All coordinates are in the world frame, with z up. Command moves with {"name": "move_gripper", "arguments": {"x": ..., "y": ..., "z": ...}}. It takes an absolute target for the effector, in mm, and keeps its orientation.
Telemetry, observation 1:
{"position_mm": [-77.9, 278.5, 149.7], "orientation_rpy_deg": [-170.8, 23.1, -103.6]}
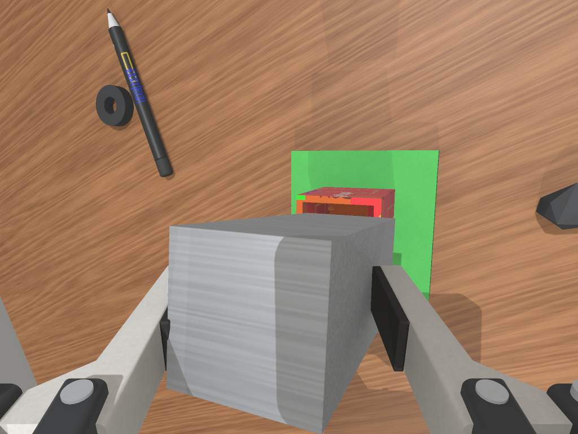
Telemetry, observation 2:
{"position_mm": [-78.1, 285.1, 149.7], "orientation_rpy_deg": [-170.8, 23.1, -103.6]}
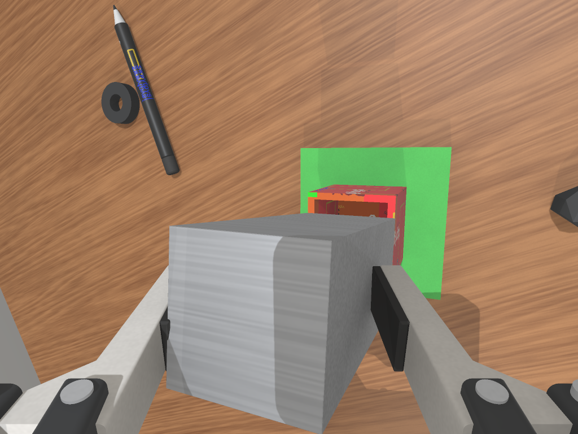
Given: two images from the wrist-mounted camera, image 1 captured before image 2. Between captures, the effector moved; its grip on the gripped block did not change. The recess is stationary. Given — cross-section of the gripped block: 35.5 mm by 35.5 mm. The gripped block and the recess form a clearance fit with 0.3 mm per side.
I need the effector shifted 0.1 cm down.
{"name": "move_gripper", "arguments": {"x": -78.1, "y": 285.1, "z": 148.7}}
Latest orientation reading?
[-170.8, 23.1, -103.6]
